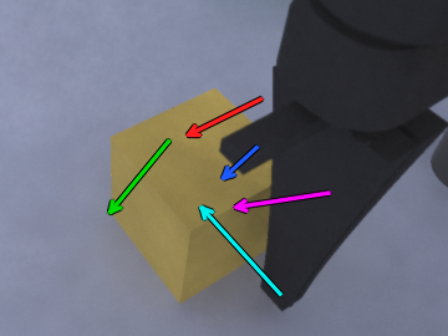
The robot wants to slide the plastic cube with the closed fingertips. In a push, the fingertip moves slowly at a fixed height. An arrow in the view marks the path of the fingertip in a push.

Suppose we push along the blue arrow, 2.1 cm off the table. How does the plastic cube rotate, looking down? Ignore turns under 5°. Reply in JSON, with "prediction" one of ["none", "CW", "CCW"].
{"prediction": "none"}
